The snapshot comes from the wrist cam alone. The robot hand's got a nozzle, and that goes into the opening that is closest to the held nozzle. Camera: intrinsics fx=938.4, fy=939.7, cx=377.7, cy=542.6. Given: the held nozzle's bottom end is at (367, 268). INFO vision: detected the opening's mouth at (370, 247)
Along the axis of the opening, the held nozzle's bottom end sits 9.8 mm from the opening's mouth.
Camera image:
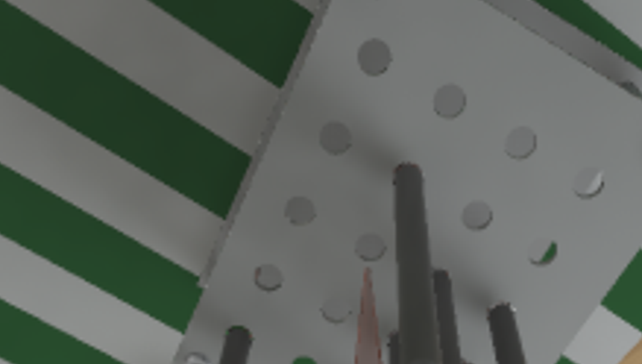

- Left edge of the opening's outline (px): (355, 247)
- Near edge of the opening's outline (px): (370, 232)
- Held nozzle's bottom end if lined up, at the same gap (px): (369, 266)
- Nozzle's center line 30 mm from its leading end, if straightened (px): (365, 339)
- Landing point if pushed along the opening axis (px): (367, 249)

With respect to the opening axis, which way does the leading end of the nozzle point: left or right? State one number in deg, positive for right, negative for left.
-0.8

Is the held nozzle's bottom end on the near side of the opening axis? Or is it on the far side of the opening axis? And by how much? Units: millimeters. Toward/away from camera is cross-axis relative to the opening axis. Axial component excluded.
Far side, 0.4 mm
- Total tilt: 0.8°
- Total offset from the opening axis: 0.7 mm
